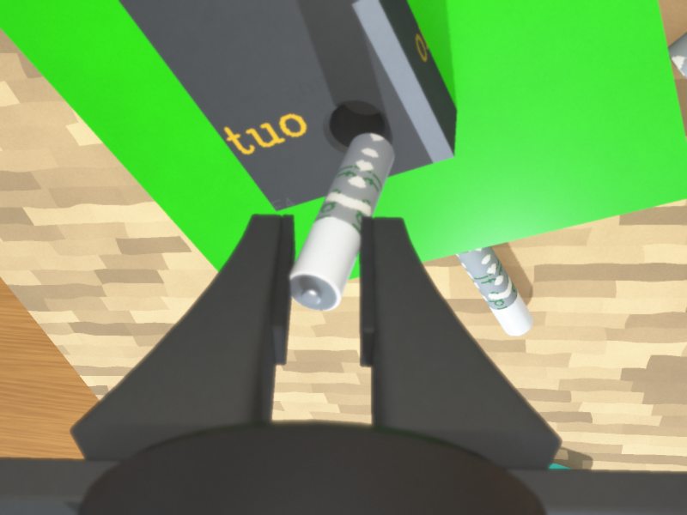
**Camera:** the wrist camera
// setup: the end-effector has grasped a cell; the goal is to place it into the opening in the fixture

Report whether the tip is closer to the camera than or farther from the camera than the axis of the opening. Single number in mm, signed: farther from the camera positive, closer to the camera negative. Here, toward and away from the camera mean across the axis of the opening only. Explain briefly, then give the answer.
Tip at [372, 151], opening at [356, 129]
Gap along the axis ≈ 0.8 mm
Pushed straight in, it lands at [372, 149]
Its miss has a component of 16.2 px farther from the camera
Scale that way ≈ 3.6 px/mm
Offset = 16.2 / 3.6 = 4.5 mm
=> 4.5
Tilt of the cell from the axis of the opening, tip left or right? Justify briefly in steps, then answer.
Tip at [372, 151]
30 mm back along its center line: [334, 241]
If it were straight, that would be at [353, 245]
The difference has a component of 19.7 px left
At about 5.09 px/mm, that's 19.7 / 5.09 = 3.9 mm
Its rear end leans asin(3.9 / 30) = 7° that way, so its tip points right
=> right
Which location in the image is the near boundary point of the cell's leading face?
[376, 134]
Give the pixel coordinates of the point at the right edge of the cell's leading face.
[393, 158]
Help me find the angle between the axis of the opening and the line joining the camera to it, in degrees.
36
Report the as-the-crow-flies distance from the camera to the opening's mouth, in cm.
15.0 cm
